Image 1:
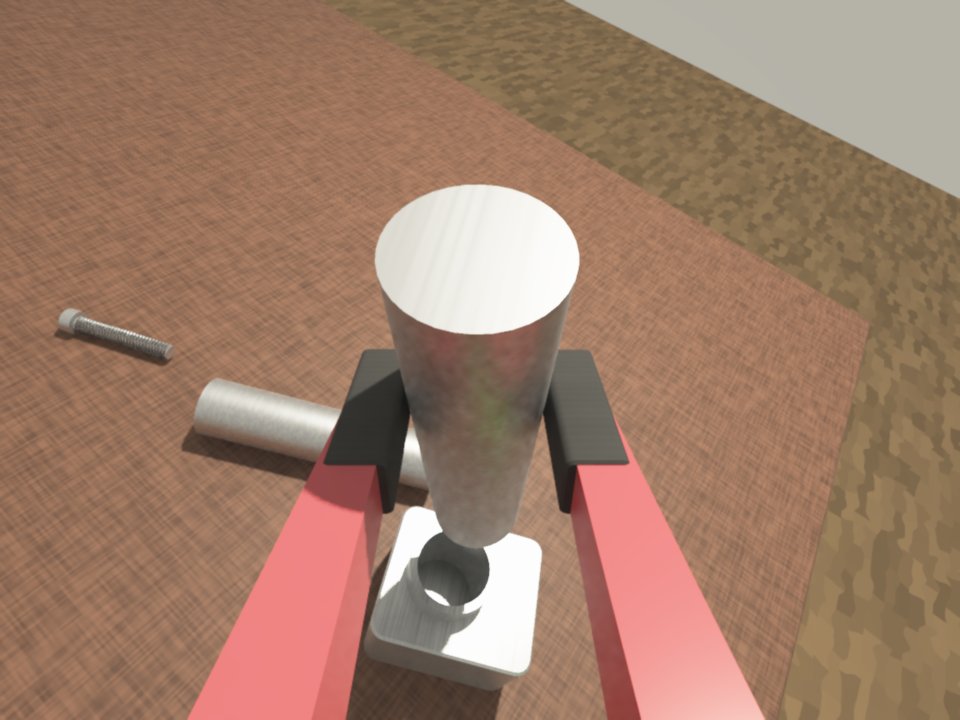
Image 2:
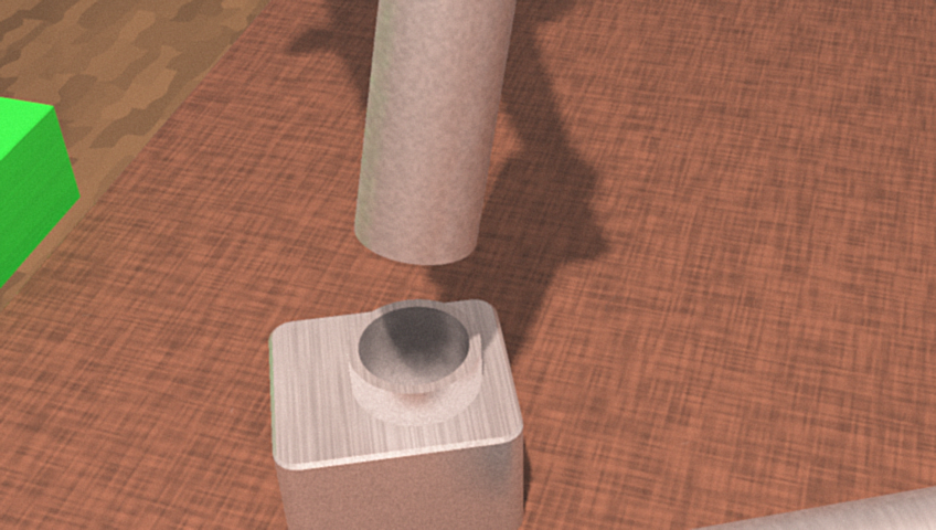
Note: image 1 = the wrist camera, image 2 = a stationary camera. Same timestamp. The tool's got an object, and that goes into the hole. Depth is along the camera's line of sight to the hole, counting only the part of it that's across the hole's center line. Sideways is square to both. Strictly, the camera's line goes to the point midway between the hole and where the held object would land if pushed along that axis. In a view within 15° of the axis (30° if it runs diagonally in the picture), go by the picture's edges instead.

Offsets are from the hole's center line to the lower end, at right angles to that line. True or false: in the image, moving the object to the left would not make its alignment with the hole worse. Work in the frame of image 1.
False
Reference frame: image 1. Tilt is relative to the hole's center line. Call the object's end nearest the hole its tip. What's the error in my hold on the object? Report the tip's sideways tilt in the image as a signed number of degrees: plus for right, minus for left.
8°
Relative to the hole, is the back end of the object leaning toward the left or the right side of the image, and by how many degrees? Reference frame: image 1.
Toward the left side, 8 degrees
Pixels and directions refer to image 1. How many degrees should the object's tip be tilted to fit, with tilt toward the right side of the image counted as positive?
-8°
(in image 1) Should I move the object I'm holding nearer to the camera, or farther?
I should move it nearer.
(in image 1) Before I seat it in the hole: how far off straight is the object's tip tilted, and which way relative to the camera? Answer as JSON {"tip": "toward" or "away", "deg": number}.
{"tip": "away", "deg": 13}
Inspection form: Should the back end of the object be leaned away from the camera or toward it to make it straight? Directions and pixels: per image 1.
The back end should be leaned 13° away from the camera.
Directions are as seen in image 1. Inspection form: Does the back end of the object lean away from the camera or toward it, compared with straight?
The back end leans 13° toward the camera.
